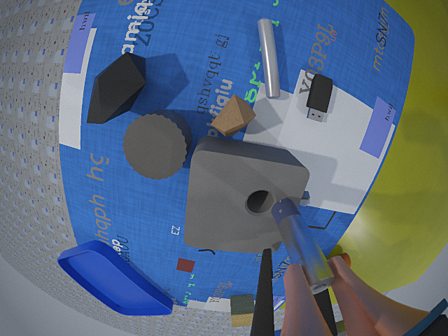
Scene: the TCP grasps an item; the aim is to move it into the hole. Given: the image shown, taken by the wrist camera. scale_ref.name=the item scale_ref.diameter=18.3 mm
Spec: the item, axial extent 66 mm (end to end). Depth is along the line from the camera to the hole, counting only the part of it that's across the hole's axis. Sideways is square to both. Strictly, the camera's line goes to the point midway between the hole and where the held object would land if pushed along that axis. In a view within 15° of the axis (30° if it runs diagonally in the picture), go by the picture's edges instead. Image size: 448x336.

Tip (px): (283, 208)
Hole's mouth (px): (260, 203)
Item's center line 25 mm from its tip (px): (295, 233)
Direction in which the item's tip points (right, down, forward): [-0.07, -0.46, 0.89]
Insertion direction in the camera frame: [-0.02, -0.39, 0.92]
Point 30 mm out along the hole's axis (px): (270, 231)
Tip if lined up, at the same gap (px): (261, 205)
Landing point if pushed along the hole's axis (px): (282, 206)
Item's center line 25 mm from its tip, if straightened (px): (294, 231)
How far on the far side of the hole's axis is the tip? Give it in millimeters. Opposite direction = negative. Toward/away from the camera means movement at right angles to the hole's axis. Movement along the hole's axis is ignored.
10.1
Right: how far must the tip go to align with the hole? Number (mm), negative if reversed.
-13.4
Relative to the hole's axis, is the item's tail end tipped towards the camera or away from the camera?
Away
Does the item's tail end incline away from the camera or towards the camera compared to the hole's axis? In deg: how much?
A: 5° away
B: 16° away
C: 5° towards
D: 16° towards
A
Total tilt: 5°
